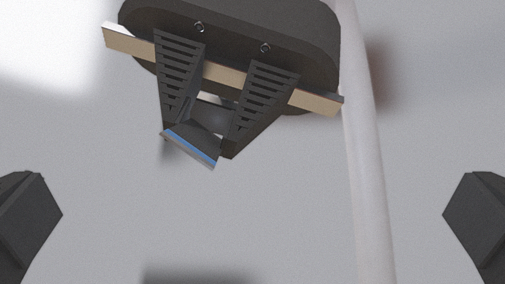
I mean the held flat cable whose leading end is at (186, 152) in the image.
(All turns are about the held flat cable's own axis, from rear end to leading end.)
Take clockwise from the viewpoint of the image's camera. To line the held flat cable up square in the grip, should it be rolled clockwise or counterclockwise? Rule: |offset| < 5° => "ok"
Counterclockwise

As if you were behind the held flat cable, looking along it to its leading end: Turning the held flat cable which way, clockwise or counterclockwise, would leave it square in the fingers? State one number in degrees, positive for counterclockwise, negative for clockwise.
-19.1

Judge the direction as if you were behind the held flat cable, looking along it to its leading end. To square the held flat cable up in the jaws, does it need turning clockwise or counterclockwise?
Clockwise
